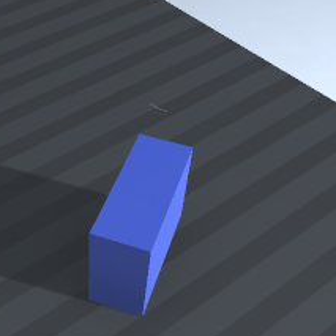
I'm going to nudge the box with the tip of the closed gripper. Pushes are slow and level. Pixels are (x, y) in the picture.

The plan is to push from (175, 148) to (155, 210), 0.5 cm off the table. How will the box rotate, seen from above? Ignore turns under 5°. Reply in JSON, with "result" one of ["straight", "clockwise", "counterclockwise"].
{"result": "straight"}

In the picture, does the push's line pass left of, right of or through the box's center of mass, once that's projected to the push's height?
Through it

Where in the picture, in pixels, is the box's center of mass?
(140, 223)

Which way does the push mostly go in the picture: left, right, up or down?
down
